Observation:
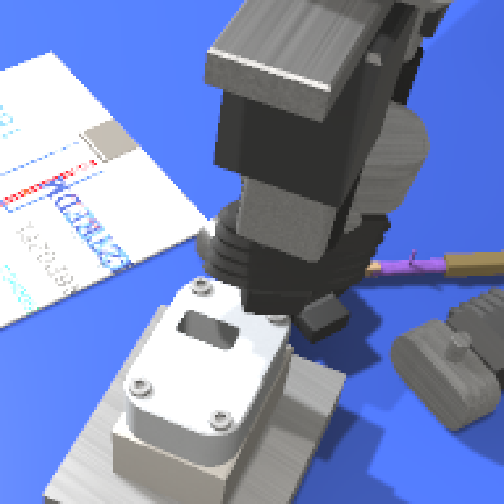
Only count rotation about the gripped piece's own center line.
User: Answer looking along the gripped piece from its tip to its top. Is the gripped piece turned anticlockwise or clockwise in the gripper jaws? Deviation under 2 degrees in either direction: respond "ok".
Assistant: clockwise
